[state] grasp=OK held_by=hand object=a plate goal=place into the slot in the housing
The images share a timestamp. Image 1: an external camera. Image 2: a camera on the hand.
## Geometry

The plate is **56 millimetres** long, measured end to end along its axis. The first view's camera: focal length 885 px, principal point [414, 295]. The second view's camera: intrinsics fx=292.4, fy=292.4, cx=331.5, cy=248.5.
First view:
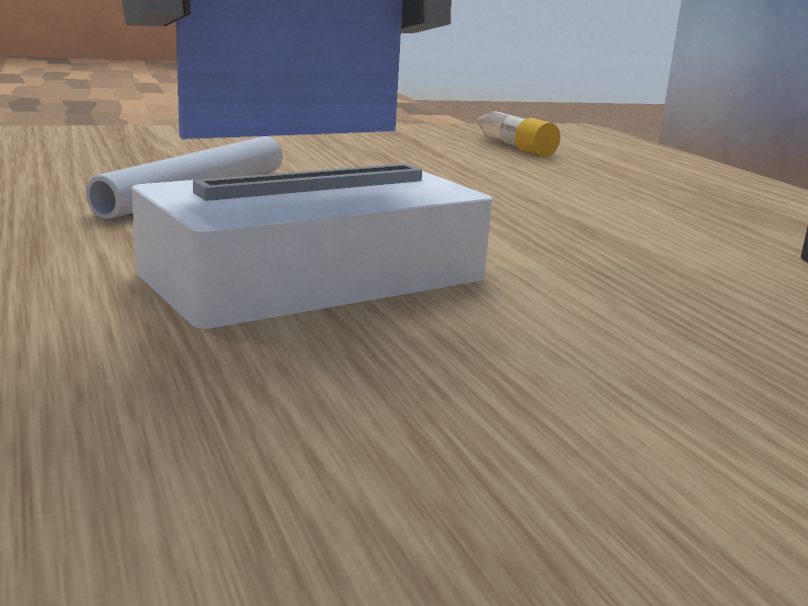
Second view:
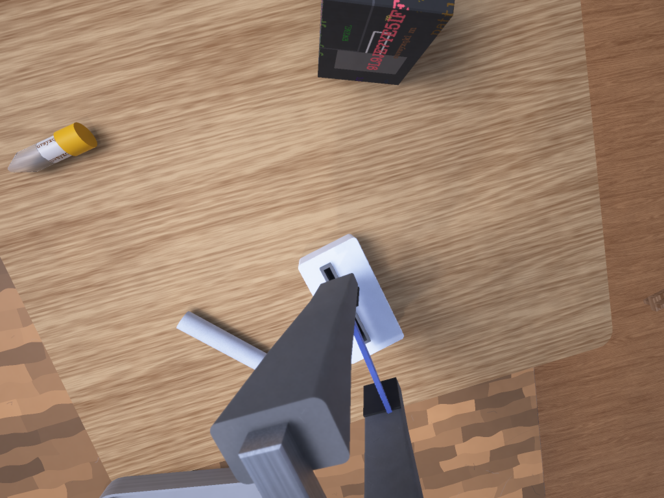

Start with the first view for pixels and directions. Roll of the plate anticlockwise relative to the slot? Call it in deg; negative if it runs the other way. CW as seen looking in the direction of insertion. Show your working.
Across its leading end, its midline runs from [180, 138] to [393, 130]
Matched to the slot, that would run from [183, 140] to [388, 129]
So it's rolled about 4° clockwise
Final answer: -4
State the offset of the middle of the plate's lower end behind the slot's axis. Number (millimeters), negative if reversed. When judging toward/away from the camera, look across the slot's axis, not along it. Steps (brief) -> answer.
The first view: leading end at [293, 134], slot at [314, 174]
The second view: leading end at [353, 320], slot at [346, 306]
Let g be the gap along the axis, d the offset away from the first view's camera, and s the offset to the right in the first view
s ≈ -6.0 mm
In the first view it looks 10.5 mm out along the axis: 0.98 g + 0.22 d = 10.5
In the second view it looks 1.3 mm across the axis (right is positive): -0.94 d + 0.35 s = 1.3
Solving: g = 11.5 mm, d = -3.6 mm
Final answer: -3.6
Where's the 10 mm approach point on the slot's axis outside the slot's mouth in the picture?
[315, 138]
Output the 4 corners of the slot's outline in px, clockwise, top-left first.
[203, 181], [404, 165], [413, 168], [210, 185]
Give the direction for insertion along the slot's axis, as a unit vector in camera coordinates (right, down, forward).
[-0.06, 0.94, 0.35]
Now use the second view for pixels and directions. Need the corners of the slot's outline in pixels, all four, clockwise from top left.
[323, 270], [329, 267], [367, 340], [361, 343]
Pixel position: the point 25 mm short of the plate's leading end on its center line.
[359, 336]
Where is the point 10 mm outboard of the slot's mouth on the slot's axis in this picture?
[347, 311]
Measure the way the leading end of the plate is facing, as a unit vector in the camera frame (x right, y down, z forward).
[-0.08, -0.17, 0.98]
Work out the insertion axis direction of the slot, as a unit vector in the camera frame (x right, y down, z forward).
[-0.08, -0.17, 0.98]
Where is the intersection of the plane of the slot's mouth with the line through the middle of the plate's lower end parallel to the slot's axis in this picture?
[350, 313]
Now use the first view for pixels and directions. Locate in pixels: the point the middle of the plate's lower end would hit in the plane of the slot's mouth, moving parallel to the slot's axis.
[292, 176]
